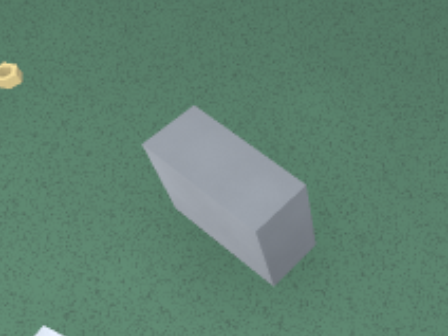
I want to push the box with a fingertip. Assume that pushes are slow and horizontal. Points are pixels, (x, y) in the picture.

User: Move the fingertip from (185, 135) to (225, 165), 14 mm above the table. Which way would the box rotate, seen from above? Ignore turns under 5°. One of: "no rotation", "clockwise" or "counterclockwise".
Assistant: clockwise
